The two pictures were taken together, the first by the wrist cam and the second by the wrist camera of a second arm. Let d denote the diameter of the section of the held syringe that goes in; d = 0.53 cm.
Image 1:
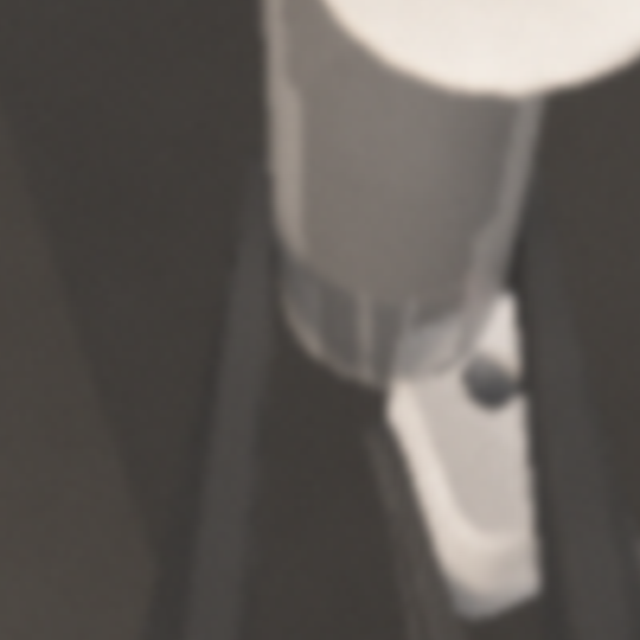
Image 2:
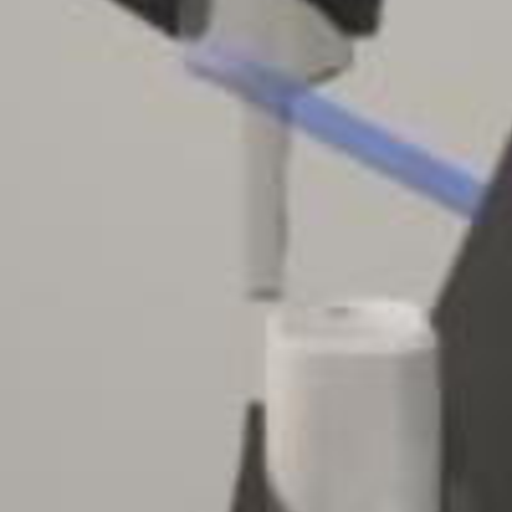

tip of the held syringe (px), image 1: (382, 364)
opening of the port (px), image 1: (491, 379)
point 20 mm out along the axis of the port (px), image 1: (509, 297)
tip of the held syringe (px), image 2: (264, 296)
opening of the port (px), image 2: (352, 311)
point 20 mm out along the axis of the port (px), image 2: (351, 113)
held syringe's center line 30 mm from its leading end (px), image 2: (265, 13)
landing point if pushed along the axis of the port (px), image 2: (264, 302)
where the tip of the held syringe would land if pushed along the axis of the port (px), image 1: (382, 367)
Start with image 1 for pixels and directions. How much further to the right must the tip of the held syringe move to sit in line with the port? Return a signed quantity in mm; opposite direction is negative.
+10.4
